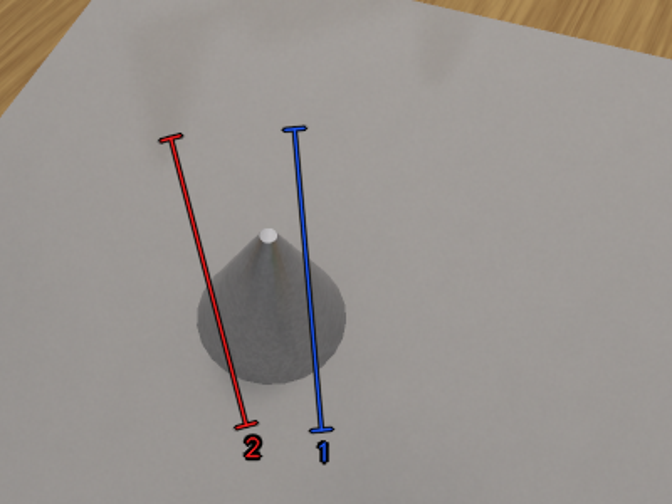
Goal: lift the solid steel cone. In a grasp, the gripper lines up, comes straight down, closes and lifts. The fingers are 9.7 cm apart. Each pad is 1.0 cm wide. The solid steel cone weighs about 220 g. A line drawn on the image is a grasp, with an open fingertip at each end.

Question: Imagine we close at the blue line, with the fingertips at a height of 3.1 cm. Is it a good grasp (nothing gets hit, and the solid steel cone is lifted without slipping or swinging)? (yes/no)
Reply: no
